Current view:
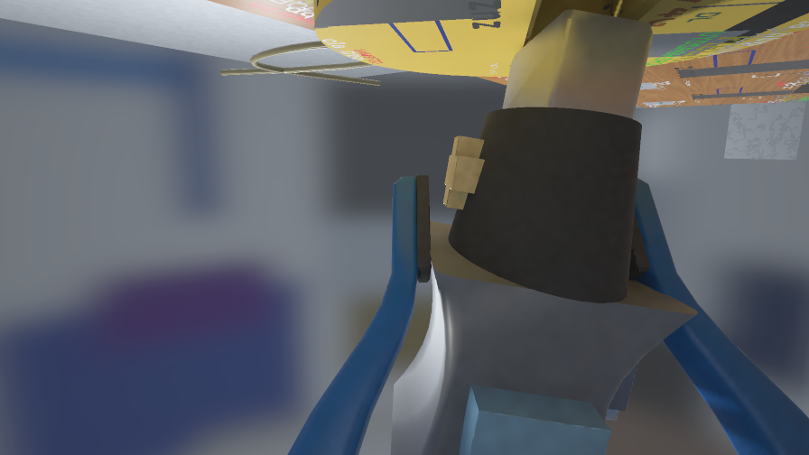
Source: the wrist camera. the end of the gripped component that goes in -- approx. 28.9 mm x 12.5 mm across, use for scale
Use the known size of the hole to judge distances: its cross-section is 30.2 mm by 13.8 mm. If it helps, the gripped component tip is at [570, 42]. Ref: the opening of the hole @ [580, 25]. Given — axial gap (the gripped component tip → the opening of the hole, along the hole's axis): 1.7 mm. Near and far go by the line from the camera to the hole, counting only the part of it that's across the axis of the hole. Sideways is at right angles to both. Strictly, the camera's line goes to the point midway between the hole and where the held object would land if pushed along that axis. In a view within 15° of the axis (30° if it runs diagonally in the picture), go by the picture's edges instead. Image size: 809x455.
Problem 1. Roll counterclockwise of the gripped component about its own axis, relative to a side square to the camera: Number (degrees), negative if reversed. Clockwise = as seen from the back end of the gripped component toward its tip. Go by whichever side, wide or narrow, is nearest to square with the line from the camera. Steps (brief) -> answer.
Across its tip, its midline runs from [535, 36] to [605, 48]
Square to the camera, that would run from [533, 39] to [609, 45]
So it's rolled about 18° clockwise
So: -18
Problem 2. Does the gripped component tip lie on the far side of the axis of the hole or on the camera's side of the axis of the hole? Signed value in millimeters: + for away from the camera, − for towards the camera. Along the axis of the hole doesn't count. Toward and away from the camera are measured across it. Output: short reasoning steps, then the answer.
Tip at [570, 42], hole at [580, 25]
Gap along the axis ≈ 1.7 mm
Pushed straight in, it lands at [571, 31]
Its miss has a component of 5.5 px away from the camera
Scale that way ≈ 1.6 px/mm
Offset = 5.5 / 1.6 = 3.4 mm
So: 3.4
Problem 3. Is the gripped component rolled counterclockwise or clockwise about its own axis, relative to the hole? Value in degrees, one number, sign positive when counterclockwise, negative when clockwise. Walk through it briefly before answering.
Across its tip, its midline runs from [535, 36] to [605, 48]
Matched to the hole, that would run from [534, 38] to [608, 46]
So it's rolled about 12° clockwise
So: -12
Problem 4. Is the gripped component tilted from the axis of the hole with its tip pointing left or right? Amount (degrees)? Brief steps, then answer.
Tip at [570, 42]
50 mm back along its center line: [510, 325]
If it were straight, that would be at [550, 326]
The difference has a component of 39.8 px left
At about 5.69 px/mm, that's 39.8 / 5.69 = 7.0 mm
Its back end leans asin(7.0 / 50) = 8° that way, so its tip points right
So: right, 8°
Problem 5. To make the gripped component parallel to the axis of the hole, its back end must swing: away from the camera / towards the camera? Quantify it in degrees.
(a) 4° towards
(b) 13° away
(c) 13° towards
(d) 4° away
d
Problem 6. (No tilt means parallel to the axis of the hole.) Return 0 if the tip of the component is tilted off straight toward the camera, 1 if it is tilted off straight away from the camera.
1
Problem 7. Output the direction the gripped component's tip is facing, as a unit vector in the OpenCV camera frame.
[0.16, -0.97, -0.15]
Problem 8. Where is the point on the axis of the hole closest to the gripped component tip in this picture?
[579, 36]
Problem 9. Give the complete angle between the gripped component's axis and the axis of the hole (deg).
9°
